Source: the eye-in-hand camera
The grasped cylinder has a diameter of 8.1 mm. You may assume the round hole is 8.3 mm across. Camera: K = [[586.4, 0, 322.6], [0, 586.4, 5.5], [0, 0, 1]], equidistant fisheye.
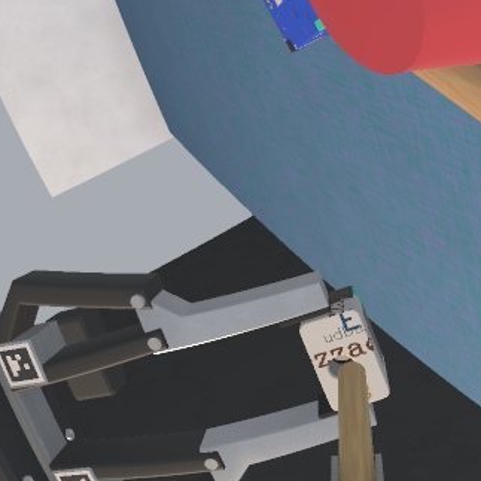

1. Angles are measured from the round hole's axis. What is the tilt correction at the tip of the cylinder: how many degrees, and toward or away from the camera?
6.5° away from the camera

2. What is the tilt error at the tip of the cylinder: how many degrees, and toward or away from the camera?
6.5° toward the camera

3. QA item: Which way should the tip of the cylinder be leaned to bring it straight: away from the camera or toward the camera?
The tip should be leaned 6.5° away from the camera.

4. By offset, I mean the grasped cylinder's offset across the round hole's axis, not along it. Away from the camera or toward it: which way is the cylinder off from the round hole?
toward

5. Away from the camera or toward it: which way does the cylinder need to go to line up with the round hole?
away

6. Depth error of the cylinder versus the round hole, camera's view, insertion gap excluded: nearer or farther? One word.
nearer

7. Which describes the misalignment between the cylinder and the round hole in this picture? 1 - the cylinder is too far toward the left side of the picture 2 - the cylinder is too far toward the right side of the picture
2

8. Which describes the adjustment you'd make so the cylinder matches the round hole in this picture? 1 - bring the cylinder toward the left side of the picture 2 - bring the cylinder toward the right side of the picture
1
